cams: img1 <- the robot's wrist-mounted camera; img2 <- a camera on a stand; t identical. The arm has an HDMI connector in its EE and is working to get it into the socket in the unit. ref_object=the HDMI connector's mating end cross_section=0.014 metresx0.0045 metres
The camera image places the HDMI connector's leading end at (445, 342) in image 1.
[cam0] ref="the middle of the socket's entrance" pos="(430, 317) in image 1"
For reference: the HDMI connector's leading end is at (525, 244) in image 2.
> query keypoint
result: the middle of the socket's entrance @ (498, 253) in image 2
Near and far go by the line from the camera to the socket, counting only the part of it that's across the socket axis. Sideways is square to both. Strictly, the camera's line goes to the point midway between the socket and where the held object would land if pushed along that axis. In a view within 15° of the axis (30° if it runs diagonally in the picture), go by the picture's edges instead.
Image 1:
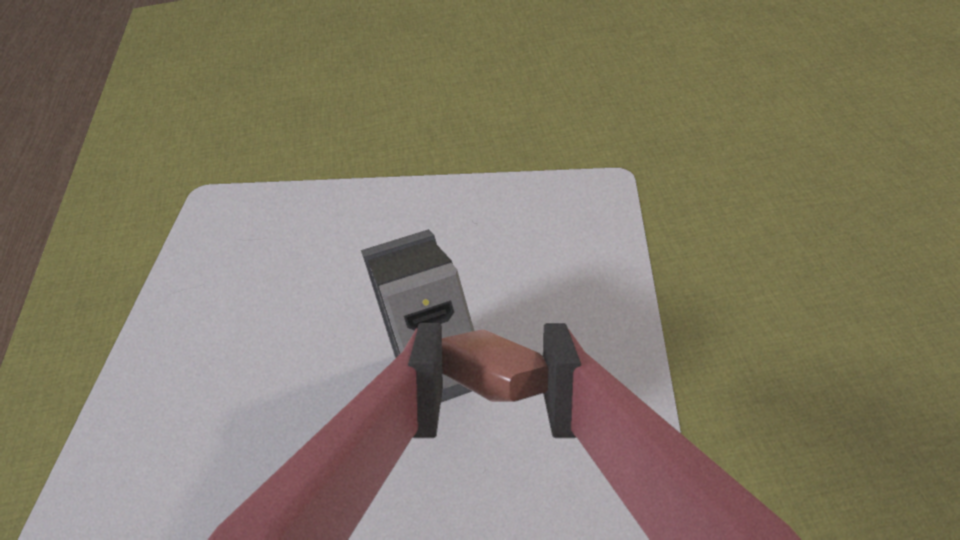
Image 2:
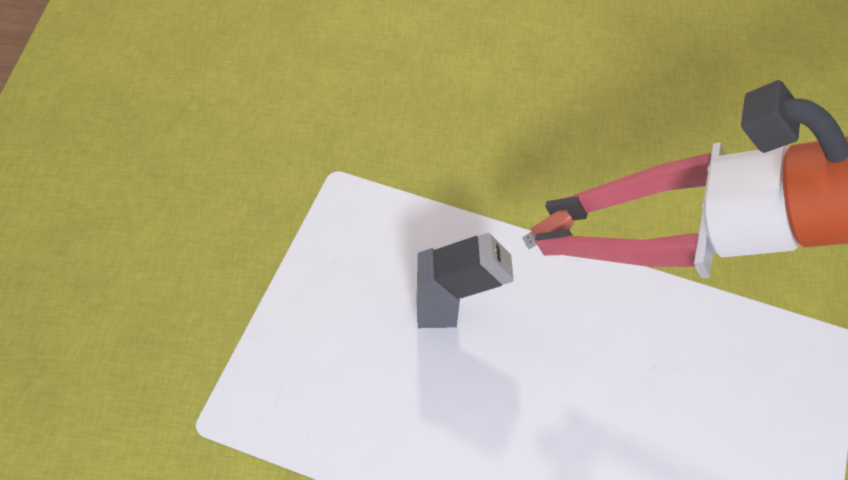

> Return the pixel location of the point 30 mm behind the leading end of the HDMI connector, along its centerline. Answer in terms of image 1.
(506, 372)
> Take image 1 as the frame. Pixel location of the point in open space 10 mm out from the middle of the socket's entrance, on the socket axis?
(435, 326)
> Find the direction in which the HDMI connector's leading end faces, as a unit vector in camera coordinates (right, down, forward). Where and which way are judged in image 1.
[-0.56, -0.17, 0.81]
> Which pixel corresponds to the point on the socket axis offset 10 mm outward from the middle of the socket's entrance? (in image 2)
(510, 249)
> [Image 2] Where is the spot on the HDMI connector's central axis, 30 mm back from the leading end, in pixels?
(559, 223)
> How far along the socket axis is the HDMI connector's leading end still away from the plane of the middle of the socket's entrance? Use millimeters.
22.9 mm
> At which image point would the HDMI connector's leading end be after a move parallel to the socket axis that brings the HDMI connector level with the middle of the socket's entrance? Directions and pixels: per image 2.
(498, 253)
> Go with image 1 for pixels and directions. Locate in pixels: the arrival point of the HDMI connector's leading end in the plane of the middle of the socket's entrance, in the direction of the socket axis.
(432, 318)
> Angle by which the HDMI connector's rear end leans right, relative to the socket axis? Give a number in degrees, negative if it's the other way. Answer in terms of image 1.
19
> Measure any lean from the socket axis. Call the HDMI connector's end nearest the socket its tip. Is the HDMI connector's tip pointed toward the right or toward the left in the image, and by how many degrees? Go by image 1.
Toward the left, 19°
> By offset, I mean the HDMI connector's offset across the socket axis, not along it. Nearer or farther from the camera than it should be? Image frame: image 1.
farther
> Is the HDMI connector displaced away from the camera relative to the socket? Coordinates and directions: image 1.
Yes
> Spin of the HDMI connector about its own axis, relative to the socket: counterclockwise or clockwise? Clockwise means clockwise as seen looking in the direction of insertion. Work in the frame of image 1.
clockwise
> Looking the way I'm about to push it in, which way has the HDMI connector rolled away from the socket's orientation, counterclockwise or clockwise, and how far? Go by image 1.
Clockwise, 15°.
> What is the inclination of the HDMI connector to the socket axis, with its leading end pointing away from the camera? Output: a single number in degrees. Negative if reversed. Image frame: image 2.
-14
